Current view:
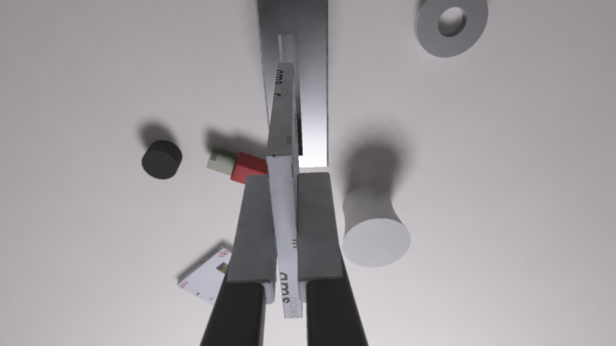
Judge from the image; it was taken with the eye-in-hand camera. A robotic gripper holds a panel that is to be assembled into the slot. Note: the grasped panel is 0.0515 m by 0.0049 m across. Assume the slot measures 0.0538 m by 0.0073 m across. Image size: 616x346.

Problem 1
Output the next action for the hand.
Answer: It's lined up and straight, so guide it straight in.
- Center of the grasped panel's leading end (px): [290, 134]
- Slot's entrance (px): [291, 101]
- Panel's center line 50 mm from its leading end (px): [287, 230]
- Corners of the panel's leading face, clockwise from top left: [277, 62], [293, 62], [300, 192], [288, 192]
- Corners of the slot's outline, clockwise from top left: [278, 35], [297, 34], [303, 155], [287, 156]
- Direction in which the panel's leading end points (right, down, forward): [-0.02, -0.57, 0.82]
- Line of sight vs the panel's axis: 28°
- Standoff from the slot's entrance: 28 mm
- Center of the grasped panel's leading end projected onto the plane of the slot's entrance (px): [291, 102]
